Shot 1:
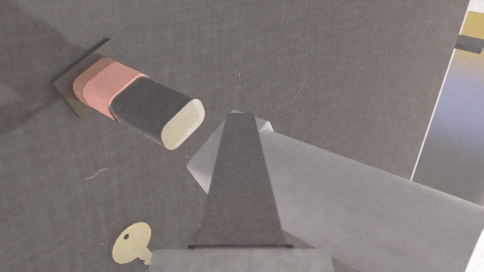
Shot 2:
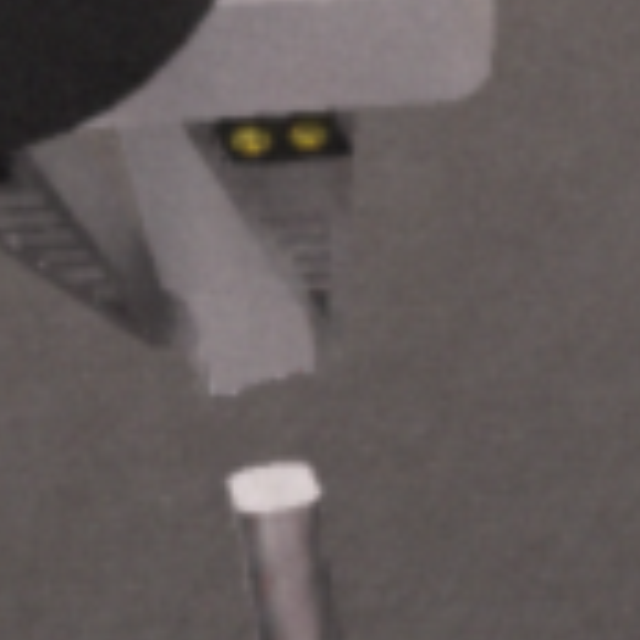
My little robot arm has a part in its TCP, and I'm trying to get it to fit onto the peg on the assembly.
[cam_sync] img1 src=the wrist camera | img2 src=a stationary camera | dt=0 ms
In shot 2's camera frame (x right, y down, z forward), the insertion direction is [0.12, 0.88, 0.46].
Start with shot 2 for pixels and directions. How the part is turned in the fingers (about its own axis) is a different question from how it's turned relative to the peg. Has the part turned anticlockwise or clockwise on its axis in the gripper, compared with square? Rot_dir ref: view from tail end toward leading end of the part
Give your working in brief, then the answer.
Across its leading end, its midline runs from (199, 377) to (306, 344)
Square in the fingers, that would run from (199, 370) to (306, 351)
So it's rolled about 23° anticlockwise
=> Anticlockwise

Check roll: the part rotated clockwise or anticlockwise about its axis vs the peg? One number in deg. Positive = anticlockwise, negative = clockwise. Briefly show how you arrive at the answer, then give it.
Across its leading end, its midline runs from (199, 377) to (306, 344)
Matched to the peg, that would run from (198, 375) to (307, 345)
So it's rolled about 4° anticlockwise
=> 4

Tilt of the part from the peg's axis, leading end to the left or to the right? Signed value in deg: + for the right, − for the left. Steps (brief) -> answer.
Leading end at (253, 360)
30 mm back along its center line: (202, 169)
If it were straight, that would be at (221, 165)
The difference has a component of 19.4 px to the left
At about 6.7 px/mm, that's 19.4 / 6.7 = 2.9 mm
Its tail end leans asin(2.9 / 30) = 6° that way, so its leading end points to the right
=> 6
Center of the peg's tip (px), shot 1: (184, 124)
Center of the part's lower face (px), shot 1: (220, 151)
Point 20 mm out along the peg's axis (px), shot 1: (223, 144)
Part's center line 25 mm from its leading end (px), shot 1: (278, 177)
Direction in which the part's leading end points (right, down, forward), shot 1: [-0.74, -0.29, 0.61]
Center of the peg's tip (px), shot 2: (273, 487)
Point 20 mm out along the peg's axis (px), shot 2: (252, 362)
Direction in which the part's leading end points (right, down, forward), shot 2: [0.22, 0.86, 0.46]
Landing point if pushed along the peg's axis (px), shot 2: (274, 493)
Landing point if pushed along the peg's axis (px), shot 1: (178, 129)
